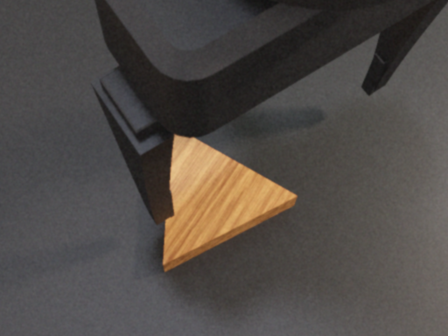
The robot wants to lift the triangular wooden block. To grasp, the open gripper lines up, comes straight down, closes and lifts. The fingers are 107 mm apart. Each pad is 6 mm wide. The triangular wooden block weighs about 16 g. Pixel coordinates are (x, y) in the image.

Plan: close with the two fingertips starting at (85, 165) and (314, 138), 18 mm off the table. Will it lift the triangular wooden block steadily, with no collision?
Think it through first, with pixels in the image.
Way in: clear.
Between the pads: nothing. They close 5 mm short of it.
Answer: No.
